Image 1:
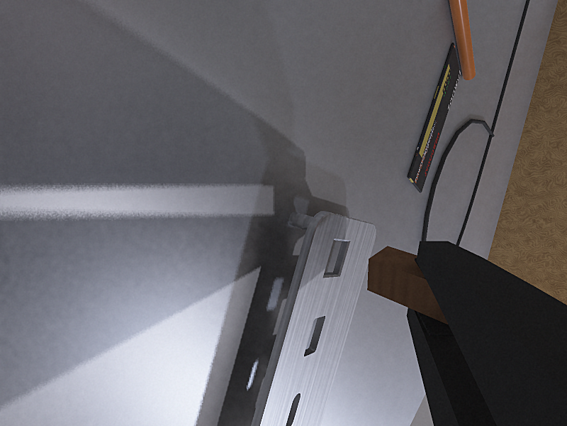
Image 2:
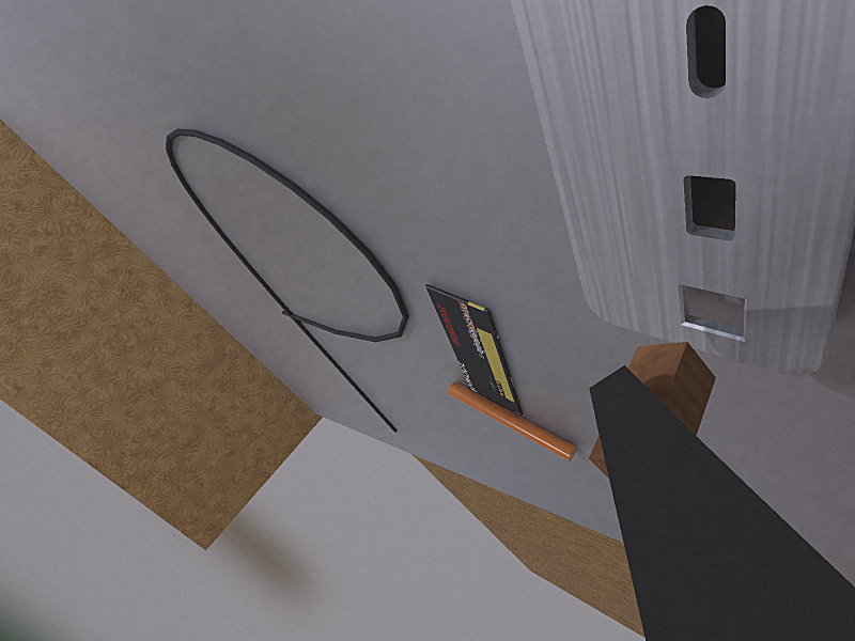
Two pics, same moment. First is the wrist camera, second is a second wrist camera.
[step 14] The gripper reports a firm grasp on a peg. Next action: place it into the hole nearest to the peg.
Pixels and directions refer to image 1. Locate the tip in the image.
x=377, y=267
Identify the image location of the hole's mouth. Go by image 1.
x=337, y=258
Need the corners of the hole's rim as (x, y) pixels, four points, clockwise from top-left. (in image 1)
x=334, y=240, x=349, y=242, x=339, y=274, x=324, y=276
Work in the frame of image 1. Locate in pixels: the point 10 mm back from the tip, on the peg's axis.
x=404, y=277
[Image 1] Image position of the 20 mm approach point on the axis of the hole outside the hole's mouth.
x=388, y=277
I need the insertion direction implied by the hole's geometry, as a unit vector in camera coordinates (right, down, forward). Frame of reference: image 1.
[-0.79, -0.25, 0.56]
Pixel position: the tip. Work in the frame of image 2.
x=675, y=361
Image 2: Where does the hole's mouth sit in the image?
x=711, y=313
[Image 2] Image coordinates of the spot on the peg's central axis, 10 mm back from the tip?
x=661, y=397
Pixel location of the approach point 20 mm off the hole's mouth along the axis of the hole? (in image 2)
x=673, y=377
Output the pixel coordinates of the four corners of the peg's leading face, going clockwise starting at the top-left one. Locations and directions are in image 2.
x=637, y=346, x=687, y=341, x=716, y=377, x=665, y=379
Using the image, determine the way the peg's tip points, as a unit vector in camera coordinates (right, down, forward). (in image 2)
[0.50, -0.74, 0.44]
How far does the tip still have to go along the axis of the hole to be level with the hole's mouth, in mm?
14.8 mm
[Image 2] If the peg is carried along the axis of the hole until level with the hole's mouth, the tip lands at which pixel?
x=703, y=315
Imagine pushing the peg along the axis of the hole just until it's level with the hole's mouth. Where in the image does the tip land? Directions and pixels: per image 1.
x=340, y=254
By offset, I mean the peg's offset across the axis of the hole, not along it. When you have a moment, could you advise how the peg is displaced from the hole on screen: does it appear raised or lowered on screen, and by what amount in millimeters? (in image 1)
Raised, 1.8 mm
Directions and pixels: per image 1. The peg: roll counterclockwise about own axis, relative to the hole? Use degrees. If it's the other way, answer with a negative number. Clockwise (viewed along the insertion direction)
26
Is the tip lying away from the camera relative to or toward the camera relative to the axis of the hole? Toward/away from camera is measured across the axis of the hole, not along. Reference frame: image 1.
Away
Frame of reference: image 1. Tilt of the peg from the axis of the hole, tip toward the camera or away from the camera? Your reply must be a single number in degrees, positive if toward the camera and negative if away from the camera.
-8
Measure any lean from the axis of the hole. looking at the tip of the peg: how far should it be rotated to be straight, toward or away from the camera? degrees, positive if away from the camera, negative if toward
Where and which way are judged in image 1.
-8°
